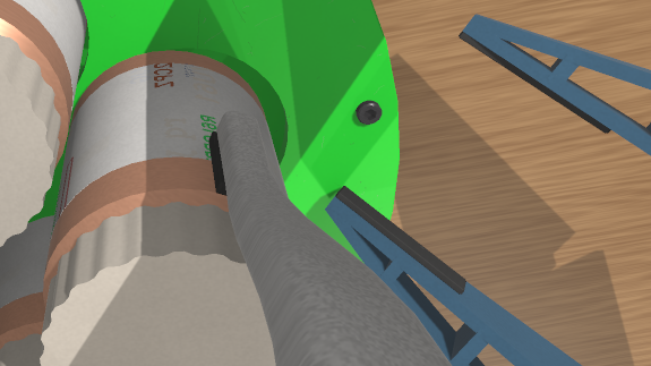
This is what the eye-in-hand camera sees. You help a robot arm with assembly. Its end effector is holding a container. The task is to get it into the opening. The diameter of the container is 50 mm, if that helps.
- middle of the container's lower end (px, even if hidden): (168, 134)
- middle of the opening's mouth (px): (185, 139)
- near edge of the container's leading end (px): (162, 54)
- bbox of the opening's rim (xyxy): [83, 48, 287, 219]
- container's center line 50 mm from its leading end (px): (175, 276)
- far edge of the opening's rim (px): (190, 219)
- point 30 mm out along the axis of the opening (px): (192, 216)
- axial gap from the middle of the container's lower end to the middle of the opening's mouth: 0.2 mm
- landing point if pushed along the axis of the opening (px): (168, 133)
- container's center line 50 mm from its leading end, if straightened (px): (175, 276)

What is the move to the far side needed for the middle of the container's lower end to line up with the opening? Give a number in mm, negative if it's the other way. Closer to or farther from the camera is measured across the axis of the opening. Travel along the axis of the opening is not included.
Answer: 2.3

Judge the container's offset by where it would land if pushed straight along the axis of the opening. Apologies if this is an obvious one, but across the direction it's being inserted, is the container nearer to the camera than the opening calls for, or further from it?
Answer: nearer

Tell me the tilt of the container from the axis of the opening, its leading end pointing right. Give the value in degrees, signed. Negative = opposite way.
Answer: 0

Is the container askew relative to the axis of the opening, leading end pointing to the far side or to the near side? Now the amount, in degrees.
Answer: 0°

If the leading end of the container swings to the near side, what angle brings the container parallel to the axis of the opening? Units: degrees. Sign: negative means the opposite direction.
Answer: 0
